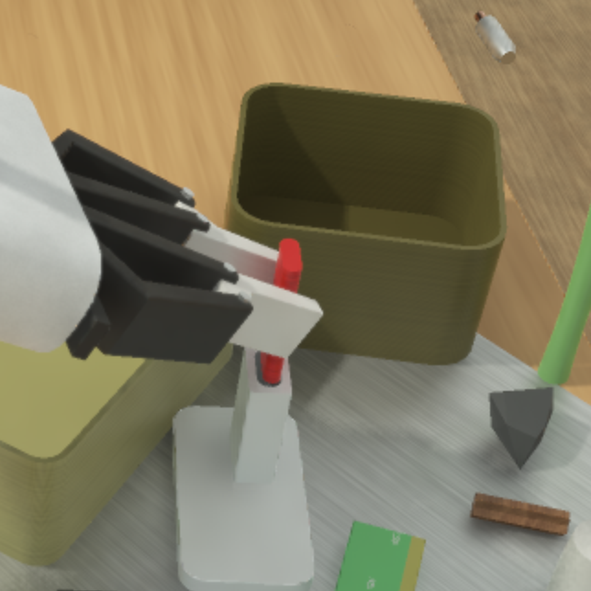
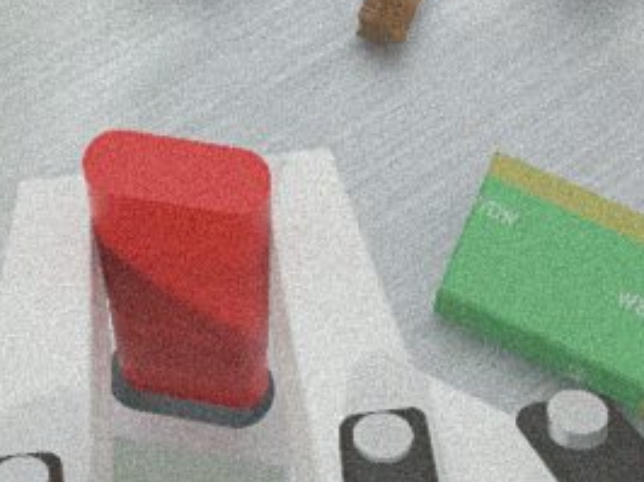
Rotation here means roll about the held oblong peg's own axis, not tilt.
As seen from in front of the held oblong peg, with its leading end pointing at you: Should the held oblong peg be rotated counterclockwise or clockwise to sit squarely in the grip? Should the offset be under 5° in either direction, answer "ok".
clockwise

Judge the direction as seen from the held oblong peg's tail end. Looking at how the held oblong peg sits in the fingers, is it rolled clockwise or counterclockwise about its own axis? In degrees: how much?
clockwise, 16°
